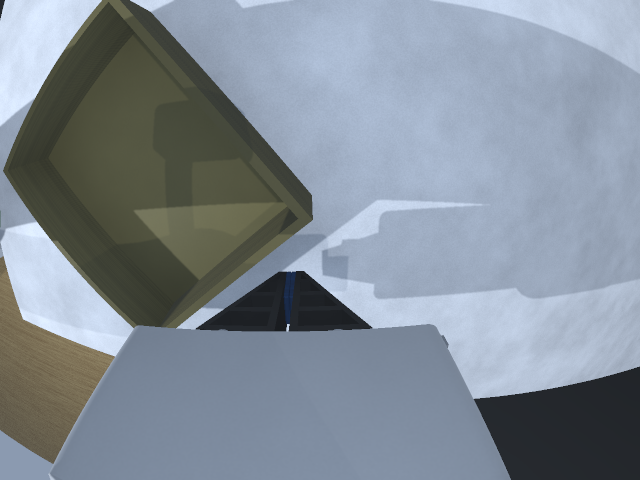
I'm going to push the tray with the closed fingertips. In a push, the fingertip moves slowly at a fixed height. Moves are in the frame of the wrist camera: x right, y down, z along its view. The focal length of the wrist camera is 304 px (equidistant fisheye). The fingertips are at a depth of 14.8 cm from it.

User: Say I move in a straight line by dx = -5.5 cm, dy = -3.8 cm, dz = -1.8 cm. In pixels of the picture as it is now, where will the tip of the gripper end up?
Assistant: (173, 205)

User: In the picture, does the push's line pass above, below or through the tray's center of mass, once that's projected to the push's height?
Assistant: Through it

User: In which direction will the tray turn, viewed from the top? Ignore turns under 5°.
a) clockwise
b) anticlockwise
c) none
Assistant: c
